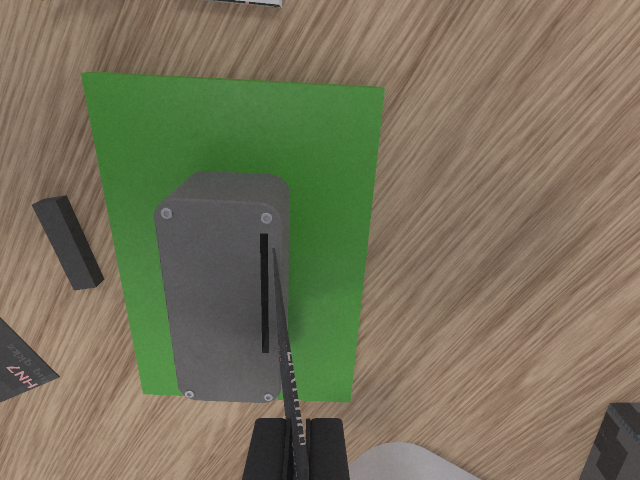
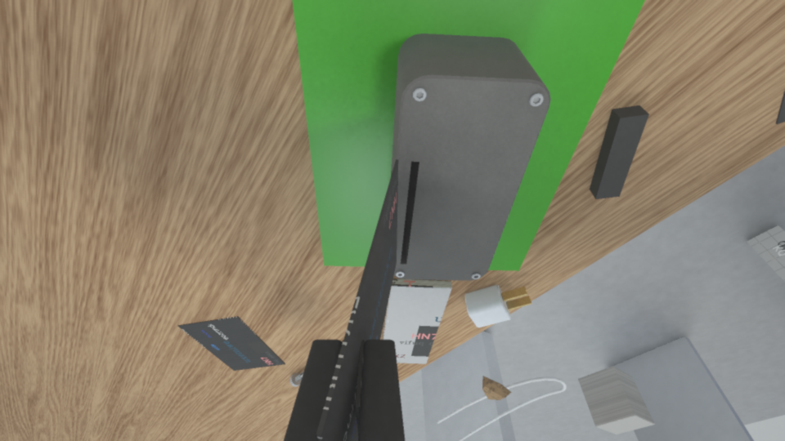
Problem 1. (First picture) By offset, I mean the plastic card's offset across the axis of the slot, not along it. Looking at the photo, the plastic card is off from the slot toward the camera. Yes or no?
No
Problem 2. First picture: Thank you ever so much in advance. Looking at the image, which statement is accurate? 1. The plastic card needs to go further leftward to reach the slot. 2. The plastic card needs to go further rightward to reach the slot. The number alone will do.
1
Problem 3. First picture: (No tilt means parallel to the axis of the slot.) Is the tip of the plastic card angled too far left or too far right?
Too far left
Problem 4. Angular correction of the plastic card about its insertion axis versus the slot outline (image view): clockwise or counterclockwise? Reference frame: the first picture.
clockwise
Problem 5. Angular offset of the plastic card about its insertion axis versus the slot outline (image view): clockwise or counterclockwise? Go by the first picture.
counterclockwise
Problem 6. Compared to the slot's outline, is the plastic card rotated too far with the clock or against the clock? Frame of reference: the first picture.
against
